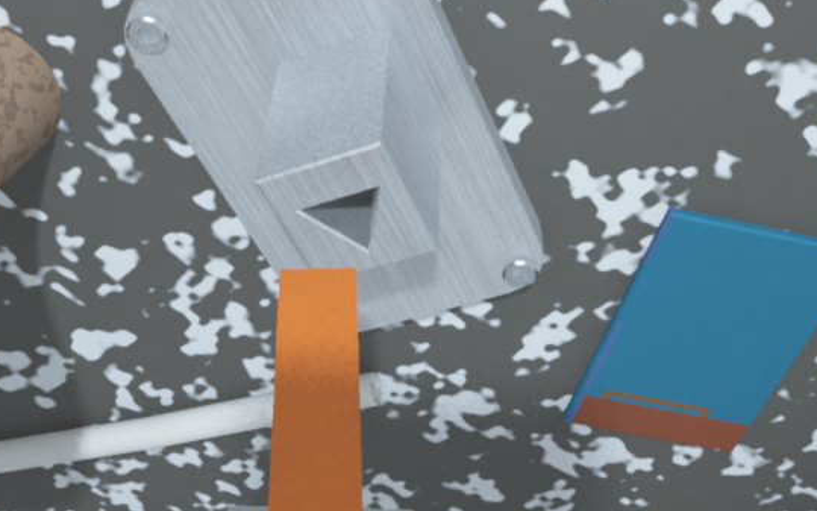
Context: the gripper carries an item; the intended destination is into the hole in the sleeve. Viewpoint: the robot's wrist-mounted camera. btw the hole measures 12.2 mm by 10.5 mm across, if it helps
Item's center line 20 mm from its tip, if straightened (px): [303, 402]
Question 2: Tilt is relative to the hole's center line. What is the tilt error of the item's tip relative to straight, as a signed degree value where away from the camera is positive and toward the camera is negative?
+2°
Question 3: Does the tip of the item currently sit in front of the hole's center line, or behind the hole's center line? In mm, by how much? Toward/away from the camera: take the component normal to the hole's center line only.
1.9 mm in front
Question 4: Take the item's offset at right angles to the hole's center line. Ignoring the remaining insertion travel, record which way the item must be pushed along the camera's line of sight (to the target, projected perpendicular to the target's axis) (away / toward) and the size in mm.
Away, 1.9 mm
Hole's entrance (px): [348, 217]
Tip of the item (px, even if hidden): [318, 282]
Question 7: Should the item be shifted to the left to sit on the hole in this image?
No
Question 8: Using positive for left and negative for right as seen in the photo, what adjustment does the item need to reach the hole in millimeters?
-3.0 mm
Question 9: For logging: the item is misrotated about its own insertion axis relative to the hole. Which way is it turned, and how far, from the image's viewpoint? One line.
clockwise 24 degrees
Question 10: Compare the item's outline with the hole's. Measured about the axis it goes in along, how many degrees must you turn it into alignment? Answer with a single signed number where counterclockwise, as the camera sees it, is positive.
+24 degrees
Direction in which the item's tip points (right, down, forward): [-0.06, -0.61, 0.79]
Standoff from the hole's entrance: 15.4 mm
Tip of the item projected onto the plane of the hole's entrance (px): [328, 205]
